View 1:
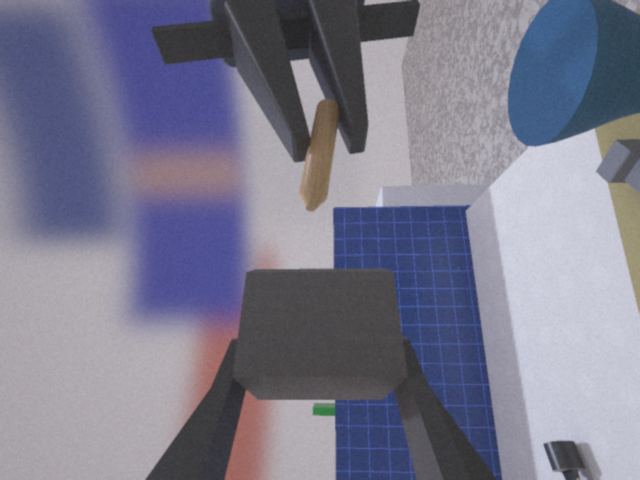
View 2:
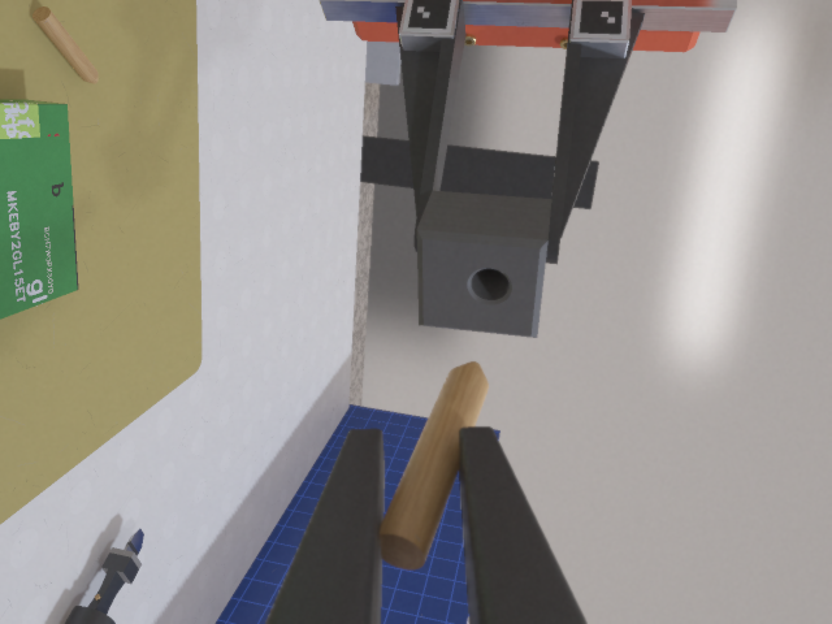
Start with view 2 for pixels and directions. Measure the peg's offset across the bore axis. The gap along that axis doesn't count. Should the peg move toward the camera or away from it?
toward

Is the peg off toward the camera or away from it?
away

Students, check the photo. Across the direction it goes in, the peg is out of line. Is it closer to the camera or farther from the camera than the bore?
Farther

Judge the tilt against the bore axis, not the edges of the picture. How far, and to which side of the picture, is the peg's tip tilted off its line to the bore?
7.3° to the right
